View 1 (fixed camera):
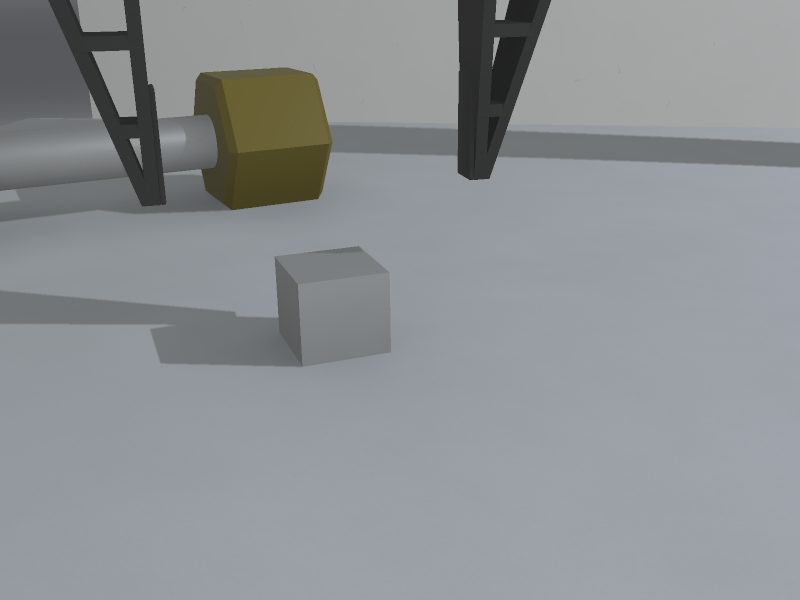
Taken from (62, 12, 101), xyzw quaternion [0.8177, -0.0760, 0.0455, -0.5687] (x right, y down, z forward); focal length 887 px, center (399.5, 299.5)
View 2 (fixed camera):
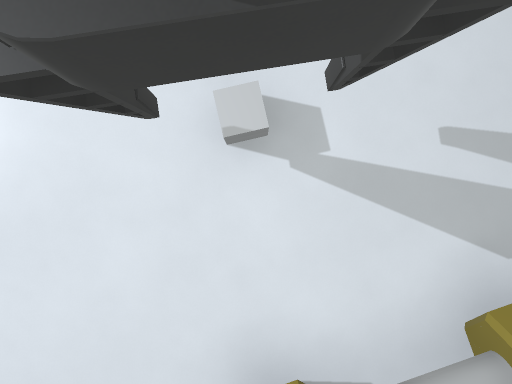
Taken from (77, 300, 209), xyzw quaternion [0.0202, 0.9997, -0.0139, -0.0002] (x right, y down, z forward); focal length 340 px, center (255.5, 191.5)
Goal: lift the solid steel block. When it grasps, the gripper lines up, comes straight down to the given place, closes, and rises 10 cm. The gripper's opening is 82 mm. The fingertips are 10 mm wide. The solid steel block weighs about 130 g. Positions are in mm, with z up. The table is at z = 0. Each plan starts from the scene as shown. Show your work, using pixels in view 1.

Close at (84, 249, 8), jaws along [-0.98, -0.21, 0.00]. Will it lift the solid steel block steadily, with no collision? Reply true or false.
Open fingertips: (190, 340) and (463, 298)
Their height above the table: 8 mm
Way in: clear.
The fingers overlap it by 16 mm from their tips.
Width at the pads: 25 mm
Once gripped, the pads press on it head-on.
Weight: about 130 g
Center of mass: (332, 303), 1 mm horizontally from the middle of where it's gripped
The pads can hold that.
Answer: true

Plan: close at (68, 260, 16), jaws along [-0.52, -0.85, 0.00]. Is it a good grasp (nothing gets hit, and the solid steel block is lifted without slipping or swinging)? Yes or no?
Open fingertips: (196, 333) and (336, 244)
Their height above the table: 16 mm
Way in: clear.
The fingers overlap it by 8 mm from their tips.
They meet a corner or a slope.
That's too steep for friction to hold.
Answer: No

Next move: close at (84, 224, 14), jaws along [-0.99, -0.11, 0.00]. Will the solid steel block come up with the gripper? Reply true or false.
Open fingertips: (182, 348) and (492, 310)
Their height above the table: 14 mm
Way in: clear.
Between the pads: nothing. They close 6 mm to the side of it.
Answer: false
